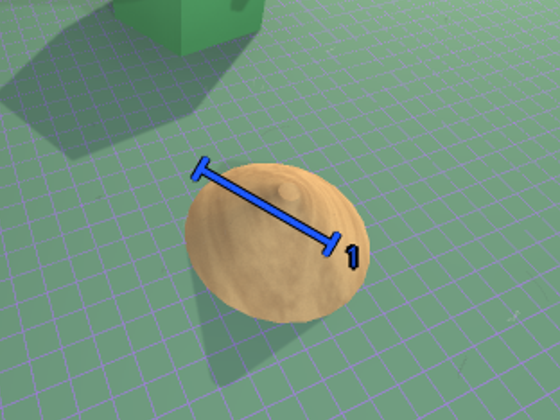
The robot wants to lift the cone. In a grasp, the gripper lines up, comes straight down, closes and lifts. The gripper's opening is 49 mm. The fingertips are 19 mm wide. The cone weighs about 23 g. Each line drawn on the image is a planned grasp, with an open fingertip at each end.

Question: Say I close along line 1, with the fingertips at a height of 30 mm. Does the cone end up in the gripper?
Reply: No
